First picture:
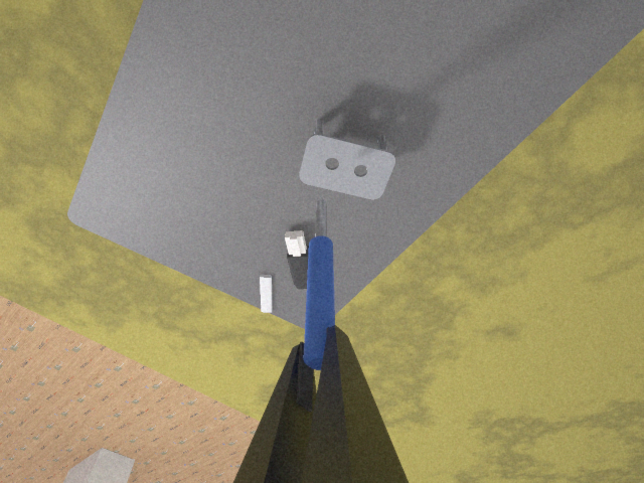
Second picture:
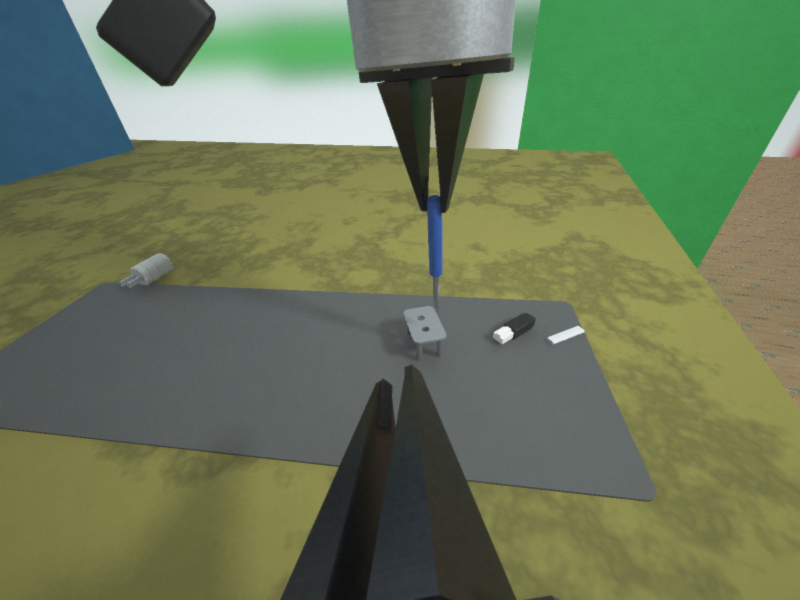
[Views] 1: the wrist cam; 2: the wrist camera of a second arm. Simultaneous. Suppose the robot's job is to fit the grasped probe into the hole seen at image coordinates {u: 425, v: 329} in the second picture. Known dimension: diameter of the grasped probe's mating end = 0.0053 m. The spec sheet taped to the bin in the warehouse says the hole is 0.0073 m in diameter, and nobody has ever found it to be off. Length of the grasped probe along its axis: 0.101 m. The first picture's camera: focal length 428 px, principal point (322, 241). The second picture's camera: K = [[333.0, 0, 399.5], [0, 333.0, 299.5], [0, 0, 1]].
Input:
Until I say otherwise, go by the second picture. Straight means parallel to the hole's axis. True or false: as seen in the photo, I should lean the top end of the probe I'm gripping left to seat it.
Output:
False
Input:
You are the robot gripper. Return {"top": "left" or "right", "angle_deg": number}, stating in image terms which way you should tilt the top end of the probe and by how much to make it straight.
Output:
{"top": "right", "angle_deg": 2}
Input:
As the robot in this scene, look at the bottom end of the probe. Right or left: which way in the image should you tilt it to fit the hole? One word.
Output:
left
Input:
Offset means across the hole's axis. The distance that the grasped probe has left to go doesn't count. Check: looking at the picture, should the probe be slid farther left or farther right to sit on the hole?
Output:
Farther left
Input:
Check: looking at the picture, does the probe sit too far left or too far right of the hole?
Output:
Too far right
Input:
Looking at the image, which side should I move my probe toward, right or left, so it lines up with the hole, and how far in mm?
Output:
Left, 9.6 mm
